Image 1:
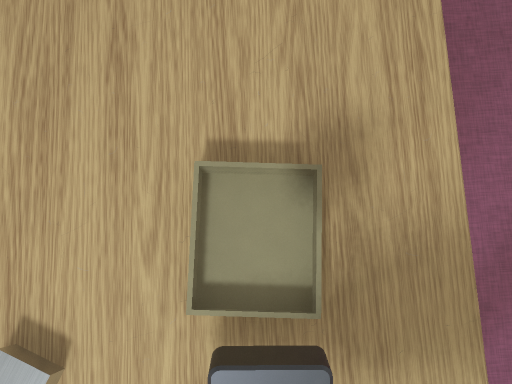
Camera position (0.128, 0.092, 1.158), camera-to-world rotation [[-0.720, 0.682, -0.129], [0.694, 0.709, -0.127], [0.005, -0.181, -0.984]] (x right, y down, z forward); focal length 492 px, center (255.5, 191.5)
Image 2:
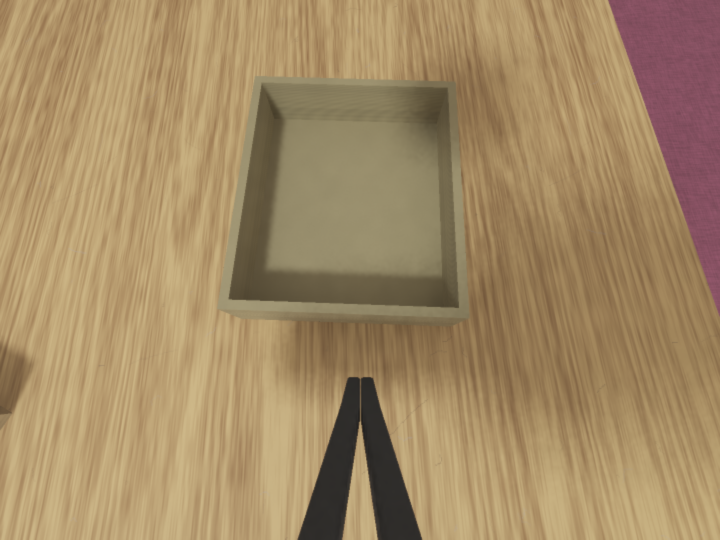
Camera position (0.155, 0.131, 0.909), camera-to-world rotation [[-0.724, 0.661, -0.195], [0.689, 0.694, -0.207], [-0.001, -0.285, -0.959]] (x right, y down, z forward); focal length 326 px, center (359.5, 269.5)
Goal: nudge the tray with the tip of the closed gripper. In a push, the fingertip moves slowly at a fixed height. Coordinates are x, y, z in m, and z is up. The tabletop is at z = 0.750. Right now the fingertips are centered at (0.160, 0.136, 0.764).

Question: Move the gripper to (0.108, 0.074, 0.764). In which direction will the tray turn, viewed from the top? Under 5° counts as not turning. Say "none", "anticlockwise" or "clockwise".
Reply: none
